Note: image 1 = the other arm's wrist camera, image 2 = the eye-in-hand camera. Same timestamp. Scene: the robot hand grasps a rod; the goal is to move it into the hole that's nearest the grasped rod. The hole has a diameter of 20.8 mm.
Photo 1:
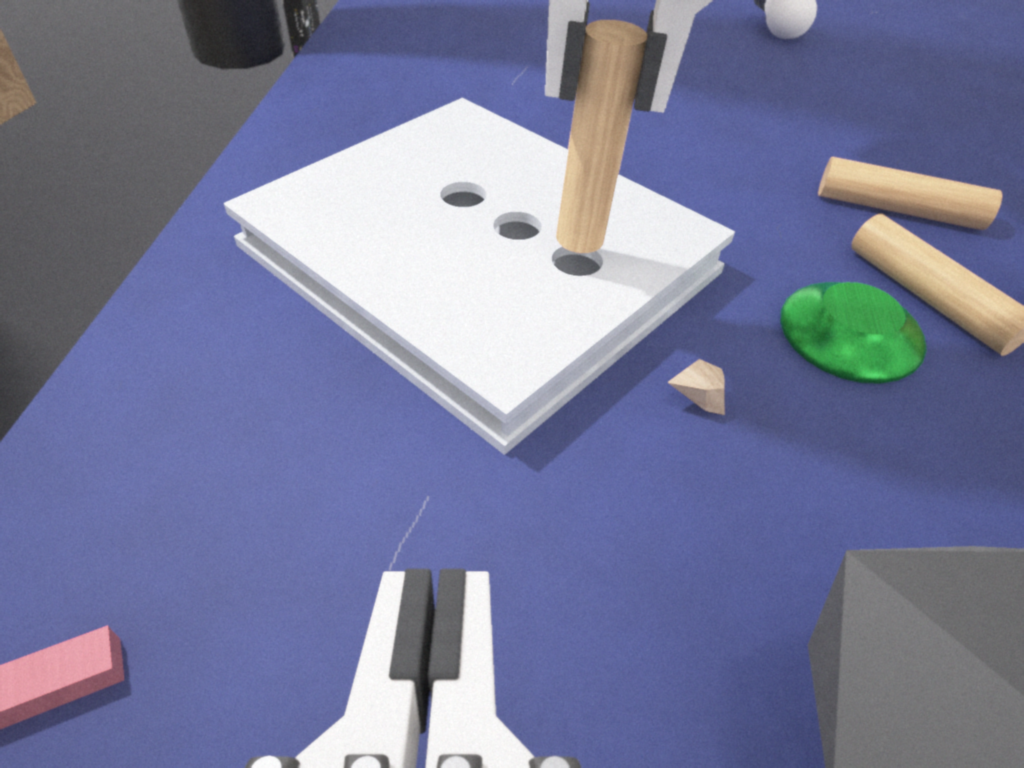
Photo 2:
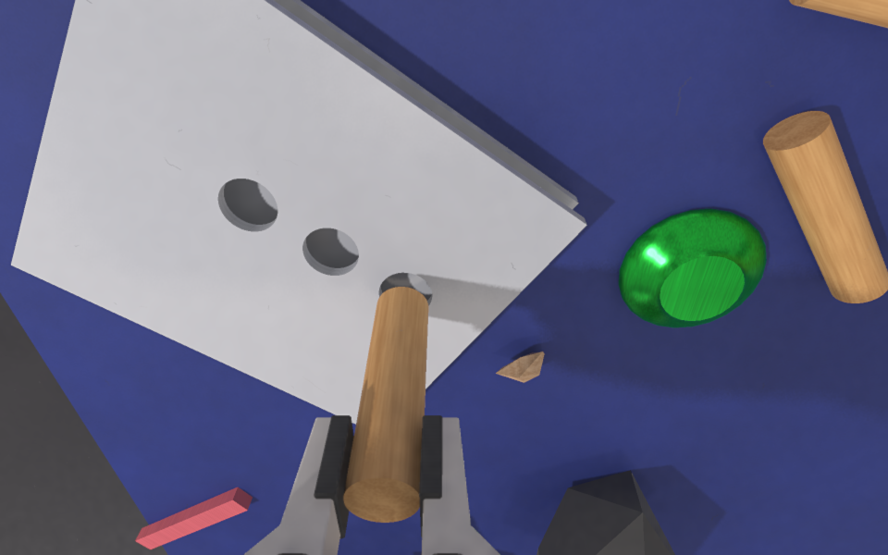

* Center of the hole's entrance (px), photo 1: (577, 259)
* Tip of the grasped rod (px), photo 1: (579, 237)
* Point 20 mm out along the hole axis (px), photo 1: (582, 217)
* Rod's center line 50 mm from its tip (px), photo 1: (601, 116)
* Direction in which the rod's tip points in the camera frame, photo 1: [-0.07, 0.66, 0.74]
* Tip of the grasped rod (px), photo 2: (402, 307)
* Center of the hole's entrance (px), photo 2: (405, 294)
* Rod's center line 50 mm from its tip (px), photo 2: (391, 413)
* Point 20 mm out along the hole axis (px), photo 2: (399, 328)
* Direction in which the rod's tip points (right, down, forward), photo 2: [0.00, -0.57, 0.82]
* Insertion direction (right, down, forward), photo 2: [0.04, -0.57, 0.82]
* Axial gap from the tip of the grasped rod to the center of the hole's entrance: 9.8 mm
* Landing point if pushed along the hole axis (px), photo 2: (405, 292)
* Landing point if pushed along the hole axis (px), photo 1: (577, 257)
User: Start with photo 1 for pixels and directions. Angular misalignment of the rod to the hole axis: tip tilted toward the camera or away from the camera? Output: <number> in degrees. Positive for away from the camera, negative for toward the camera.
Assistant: 0
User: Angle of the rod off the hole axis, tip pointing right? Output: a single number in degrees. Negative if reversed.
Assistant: -2
